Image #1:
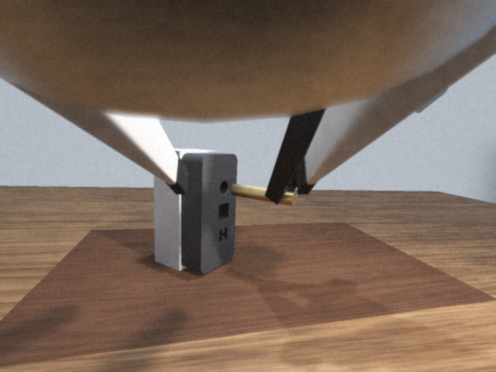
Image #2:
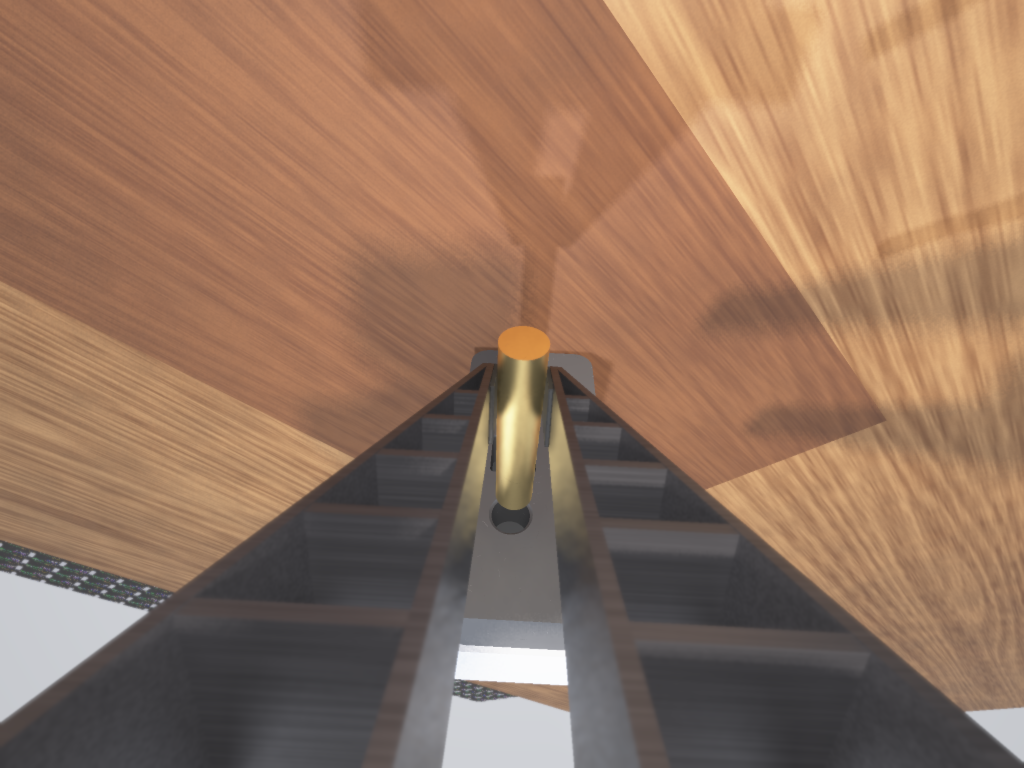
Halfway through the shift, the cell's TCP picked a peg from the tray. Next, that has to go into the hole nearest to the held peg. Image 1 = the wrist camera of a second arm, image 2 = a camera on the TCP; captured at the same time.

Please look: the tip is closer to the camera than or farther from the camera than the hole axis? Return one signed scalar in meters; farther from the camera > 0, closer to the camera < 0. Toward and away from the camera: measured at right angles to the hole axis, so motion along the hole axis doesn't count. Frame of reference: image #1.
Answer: -0.0006
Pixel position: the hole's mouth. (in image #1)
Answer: (224, 187)
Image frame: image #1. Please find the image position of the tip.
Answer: (234, 189)
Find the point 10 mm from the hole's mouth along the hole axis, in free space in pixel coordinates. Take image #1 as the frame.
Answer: (231, 188)
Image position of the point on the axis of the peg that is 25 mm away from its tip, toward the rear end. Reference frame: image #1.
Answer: (254, 192)
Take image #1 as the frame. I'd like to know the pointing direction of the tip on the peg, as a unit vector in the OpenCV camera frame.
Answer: [-0.84, -0.12, 0.53]
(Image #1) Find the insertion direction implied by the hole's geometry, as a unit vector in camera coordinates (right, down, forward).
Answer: [-0.84, -0.12, 0.53]
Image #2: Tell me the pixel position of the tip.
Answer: (513, 493)
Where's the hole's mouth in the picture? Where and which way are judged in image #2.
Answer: (510, 513)
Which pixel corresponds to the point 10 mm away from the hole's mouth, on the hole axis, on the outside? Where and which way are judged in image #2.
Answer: (511, 499)
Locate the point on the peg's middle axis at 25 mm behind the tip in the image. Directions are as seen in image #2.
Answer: (516, 451)
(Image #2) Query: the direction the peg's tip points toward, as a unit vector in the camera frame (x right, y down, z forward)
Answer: [-0.03, 0.70, 0.72]
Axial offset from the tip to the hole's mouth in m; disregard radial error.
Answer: 0.0137 m
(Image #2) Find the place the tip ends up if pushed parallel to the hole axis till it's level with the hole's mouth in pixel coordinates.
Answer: (512, 513)
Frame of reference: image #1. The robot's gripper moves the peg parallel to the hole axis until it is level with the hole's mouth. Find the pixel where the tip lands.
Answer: (224, 188)
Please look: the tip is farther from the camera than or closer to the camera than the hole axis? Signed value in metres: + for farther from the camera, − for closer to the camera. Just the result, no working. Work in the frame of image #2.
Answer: 0.0004
